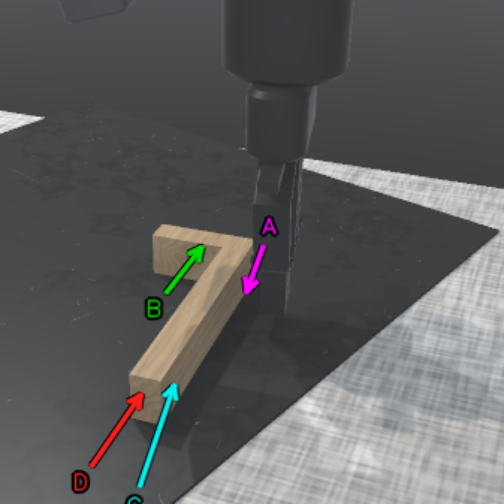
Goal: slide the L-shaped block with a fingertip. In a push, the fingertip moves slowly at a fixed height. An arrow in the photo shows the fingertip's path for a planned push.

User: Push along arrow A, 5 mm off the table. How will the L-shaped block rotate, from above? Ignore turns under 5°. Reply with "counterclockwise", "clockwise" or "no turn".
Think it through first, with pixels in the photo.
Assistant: The push goes from (263, 246) to (246, 291).
In the photo, it goes mostly down.
The center of mass is at (198, 302). Projected to the push's height, it's at (198, 315).
The push's line passes right of the center of mass.
Pushing down, right of the center of mass, turns it clockwise.
Answer: clockwise
